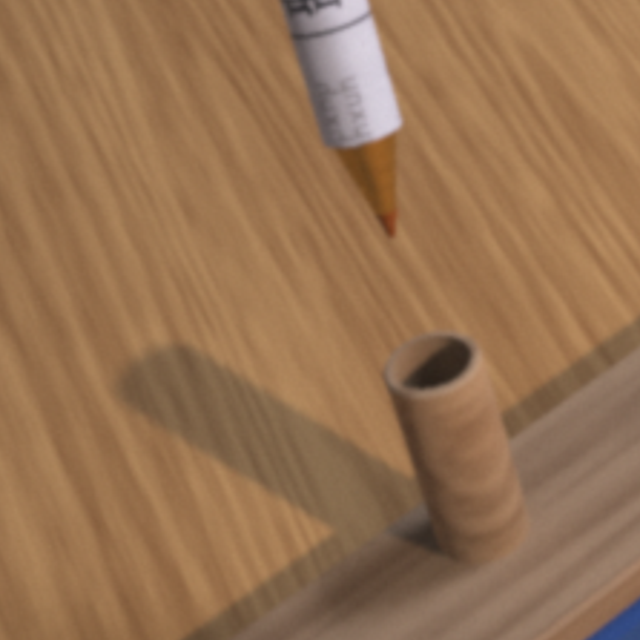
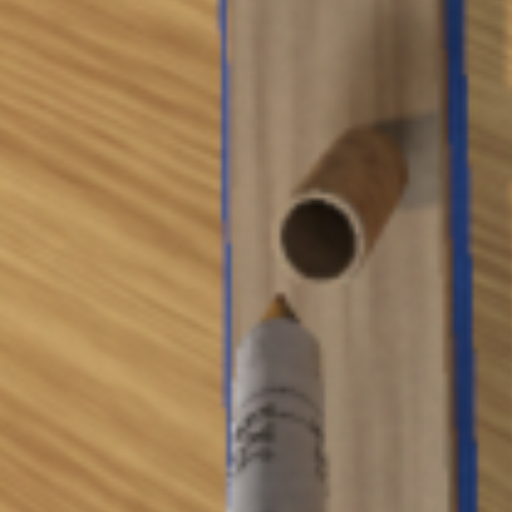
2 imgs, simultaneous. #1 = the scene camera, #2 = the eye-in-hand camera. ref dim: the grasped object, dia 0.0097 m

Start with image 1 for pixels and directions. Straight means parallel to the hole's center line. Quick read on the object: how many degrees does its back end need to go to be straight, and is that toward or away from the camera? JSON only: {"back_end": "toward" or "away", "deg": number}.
{"back_end": "toward", "deg": 16}
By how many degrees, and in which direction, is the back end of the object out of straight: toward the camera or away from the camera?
16°, away from the camera
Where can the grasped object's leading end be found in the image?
x=392, y=236
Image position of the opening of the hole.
x=431, y=362
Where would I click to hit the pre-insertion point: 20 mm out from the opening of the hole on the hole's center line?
x=393, y=238
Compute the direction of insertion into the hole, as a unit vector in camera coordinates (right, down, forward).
[0.22, 0.74, 0.63]
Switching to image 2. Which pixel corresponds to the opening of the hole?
x=318, y=240
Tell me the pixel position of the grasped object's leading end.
x=279, y=297
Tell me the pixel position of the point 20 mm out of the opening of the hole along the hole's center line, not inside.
x=280, y=296
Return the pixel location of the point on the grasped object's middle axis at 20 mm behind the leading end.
x=279, y=394
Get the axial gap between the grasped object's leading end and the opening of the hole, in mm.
20.3
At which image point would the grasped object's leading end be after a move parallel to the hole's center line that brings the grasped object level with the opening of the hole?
x=319, y=240
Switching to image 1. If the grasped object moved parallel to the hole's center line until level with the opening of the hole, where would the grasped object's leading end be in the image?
x=431, y=362
